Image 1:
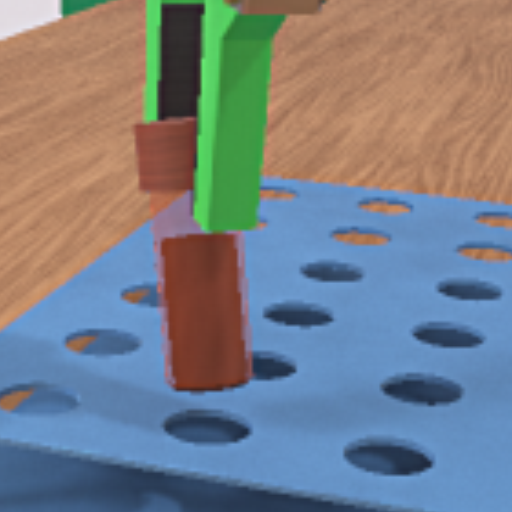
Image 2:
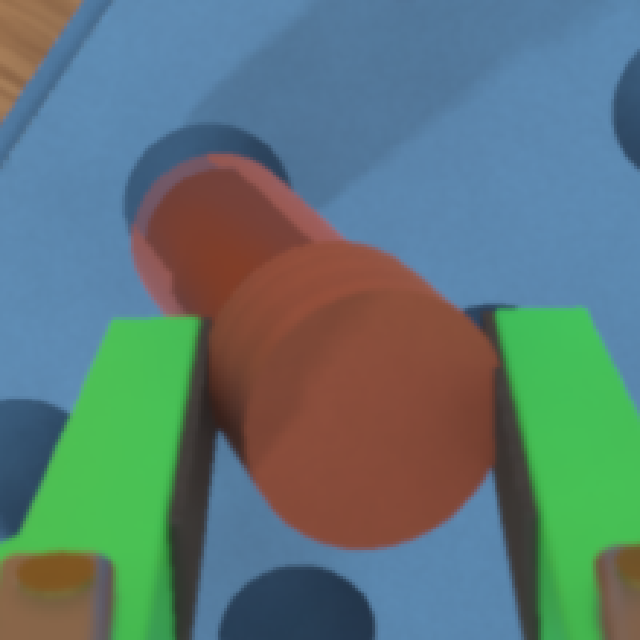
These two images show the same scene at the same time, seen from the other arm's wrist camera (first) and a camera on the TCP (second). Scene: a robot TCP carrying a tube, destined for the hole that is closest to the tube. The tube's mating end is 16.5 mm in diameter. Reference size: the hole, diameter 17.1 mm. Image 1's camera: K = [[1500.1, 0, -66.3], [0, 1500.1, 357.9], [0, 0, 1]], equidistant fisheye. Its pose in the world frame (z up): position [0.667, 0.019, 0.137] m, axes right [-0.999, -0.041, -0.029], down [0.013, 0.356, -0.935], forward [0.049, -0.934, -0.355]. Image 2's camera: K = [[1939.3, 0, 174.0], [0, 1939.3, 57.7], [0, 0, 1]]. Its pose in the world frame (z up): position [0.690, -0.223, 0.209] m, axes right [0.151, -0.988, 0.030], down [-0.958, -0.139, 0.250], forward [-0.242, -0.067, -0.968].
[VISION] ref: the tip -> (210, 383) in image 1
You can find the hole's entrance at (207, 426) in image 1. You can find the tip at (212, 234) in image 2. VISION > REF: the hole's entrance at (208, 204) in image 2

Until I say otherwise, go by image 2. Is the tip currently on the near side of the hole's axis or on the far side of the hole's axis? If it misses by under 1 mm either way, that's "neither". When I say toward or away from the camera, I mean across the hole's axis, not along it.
neither
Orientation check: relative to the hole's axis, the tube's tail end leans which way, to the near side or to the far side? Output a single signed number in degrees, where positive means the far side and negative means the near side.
-2
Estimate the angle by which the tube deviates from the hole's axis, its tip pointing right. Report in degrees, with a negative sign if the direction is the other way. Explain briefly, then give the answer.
Tip at (212, 234)
30 mm back along its center line: (301, 334)
If it were straight, that would be at (231, 359)
The difference has a component of 73.0 px right
At about 12.28 px/mm, that's 73.0 / 12.28 = 5.9 mm
Its tail end leans asin(5.9 / 30) = 11° that way, so its tip points left
Answer: -11
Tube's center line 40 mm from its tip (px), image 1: (191, 170)
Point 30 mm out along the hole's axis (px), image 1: (213, 275)
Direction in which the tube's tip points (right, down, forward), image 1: [0.11, 0.98, 0.18]
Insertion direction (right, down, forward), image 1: [0.03, 0.93, 0.35]
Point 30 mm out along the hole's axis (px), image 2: (225, 317)
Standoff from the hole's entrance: 8.8 mm
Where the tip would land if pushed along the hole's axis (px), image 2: (208, 205)
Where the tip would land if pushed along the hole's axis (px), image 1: (208, 426)
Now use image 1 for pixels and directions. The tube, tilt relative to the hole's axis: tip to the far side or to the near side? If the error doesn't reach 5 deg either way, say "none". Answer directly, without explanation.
Near side
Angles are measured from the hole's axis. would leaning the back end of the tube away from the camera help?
no
